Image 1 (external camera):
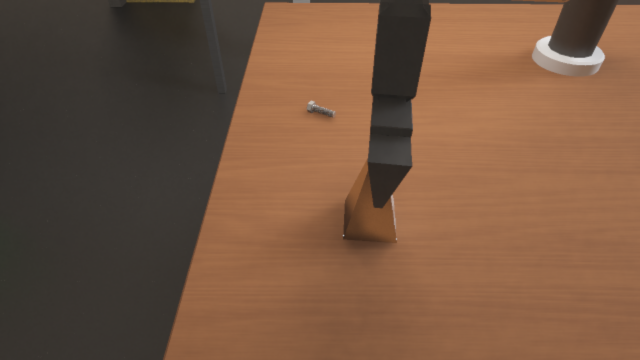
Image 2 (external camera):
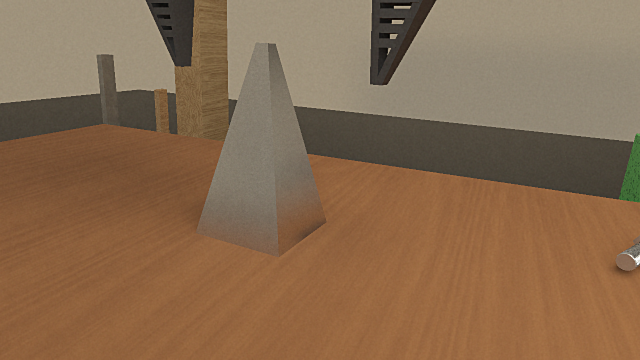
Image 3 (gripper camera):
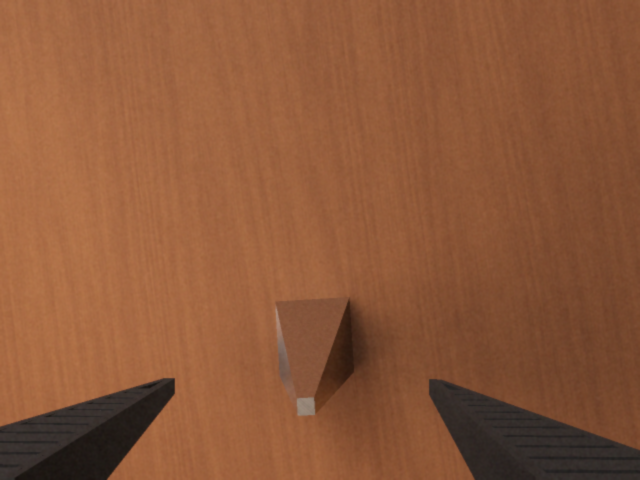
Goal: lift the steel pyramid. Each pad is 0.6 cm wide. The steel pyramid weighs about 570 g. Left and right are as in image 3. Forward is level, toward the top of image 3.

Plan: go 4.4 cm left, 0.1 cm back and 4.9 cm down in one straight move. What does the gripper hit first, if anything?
The steel pyramid
